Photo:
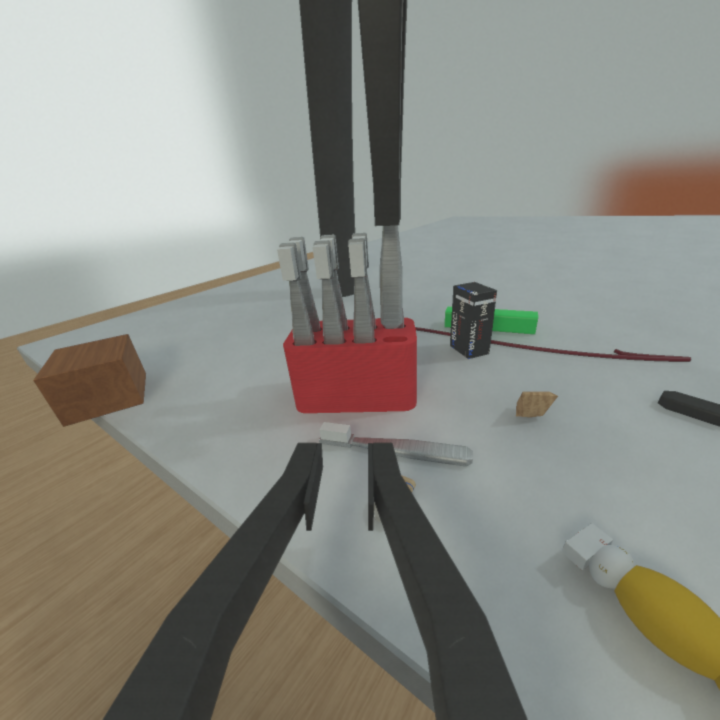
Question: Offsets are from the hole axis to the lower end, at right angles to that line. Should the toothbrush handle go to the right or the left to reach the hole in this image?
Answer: The right
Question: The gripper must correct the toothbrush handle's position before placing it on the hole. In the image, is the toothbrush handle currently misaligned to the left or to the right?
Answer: To the left
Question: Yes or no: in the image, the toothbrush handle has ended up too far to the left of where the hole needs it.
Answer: Yes
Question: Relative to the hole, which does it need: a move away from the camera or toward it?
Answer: away
